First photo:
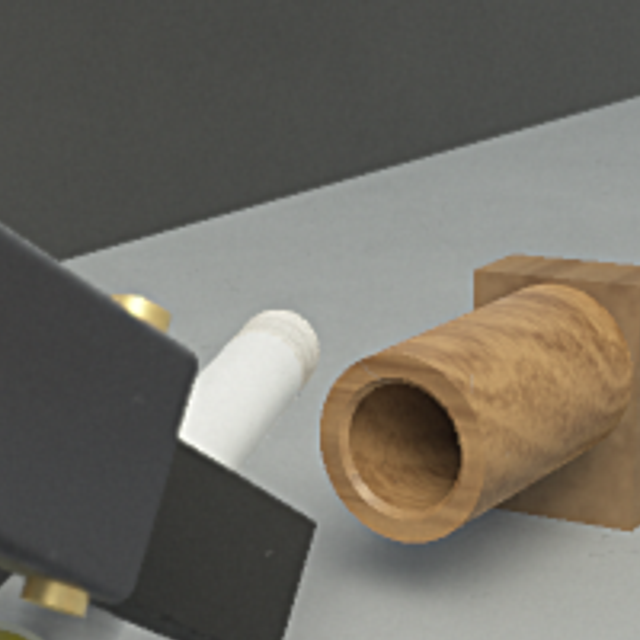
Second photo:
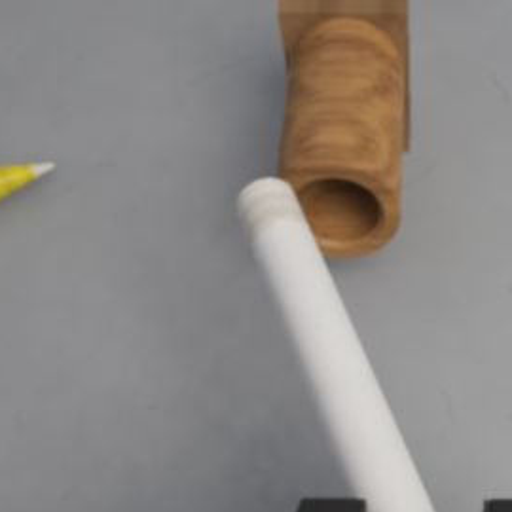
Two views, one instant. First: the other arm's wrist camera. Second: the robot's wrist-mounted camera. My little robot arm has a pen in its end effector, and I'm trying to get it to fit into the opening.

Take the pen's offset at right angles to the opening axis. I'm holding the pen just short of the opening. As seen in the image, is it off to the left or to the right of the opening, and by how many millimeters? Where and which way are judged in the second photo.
To the left, 14 mm
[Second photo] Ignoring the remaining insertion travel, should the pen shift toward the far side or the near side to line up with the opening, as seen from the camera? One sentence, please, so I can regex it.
It should shift toward the far side.
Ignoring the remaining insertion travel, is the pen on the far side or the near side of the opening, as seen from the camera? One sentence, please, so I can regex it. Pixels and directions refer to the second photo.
It is on the near side.
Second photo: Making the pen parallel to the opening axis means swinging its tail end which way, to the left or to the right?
left
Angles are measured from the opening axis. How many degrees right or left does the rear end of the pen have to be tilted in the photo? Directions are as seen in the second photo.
22° left.
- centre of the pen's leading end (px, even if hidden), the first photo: [280, 349]
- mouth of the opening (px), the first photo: [400, 449]
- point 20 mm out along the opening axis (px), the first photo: [319, 491]
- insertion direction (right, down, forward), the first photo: [0.57, -0.39, 0.72]
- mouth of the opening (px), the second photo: [336, 214]
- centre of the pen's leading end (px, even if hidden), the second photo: [264, 198]
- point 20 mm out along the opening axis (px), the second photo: [331, 290]
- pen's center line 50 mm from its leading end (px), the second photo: [353, 414]
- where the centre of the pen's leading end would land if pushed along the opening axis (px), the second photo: [269, 156]
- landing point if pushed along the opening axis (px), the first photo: [326, 330]
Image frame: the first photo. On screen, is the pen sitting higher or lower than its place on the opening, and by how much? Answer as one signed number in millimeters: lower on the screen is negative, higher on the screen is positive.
+19 mm
